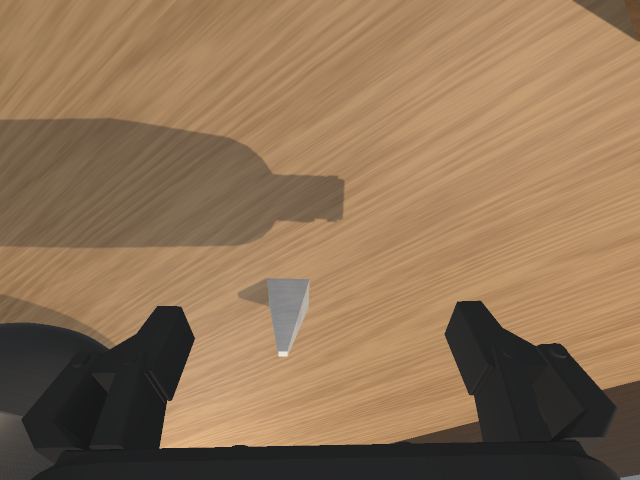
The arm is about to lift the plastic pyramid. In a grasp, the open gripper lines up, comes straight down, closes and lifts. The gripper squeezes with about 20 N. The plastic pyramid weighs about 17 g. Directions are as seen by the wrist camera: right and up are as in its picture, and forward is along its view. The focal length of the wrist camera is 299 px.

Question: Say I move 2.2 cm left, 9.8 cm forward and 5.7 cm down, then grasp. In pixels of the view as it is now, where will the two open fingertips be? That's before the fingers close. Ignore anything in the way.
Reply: (217, 364) and (359, 362)

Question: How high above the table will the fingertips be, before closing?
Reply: 3.6 cm

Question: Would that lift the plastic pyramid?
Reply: No
